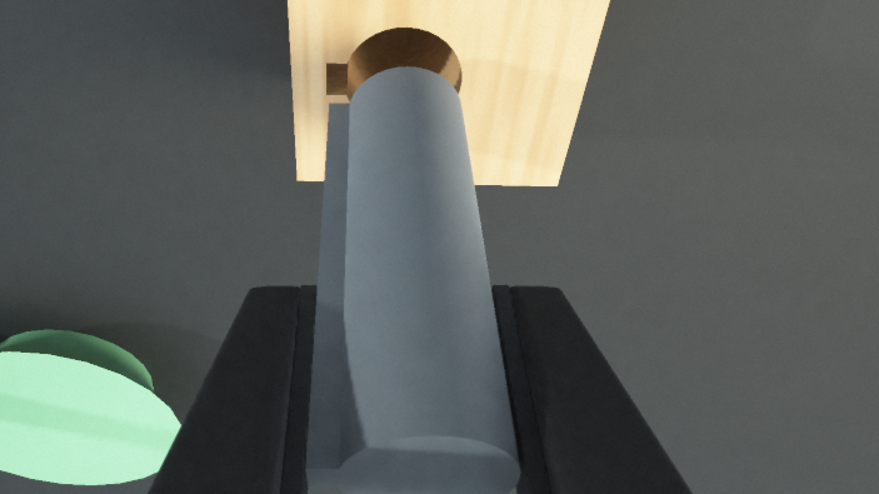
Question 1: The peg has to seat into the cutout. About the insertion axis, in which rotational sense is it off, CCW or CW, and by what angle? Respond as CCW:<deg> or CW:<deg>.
CCW:2
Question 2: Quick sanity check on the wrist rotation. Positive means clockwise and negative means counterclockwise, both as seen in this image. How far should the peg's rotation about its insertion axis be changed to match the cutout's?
2°
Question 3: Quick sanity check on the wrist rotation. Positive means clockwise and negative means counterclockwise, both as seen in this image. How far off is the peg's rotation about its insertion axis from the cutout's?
-2°
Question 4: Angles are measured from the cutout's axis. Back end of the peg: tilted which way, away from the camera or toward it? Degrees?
Away from the camera, 2°
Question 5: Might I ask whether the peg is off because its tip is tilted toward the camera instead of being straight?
Yes
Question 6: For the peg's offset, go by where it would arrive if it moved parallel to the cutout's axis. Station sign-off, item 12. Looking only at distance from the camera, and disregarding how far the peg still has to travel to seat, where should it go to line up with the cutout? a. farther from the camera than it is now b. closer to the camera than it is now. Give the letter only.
b
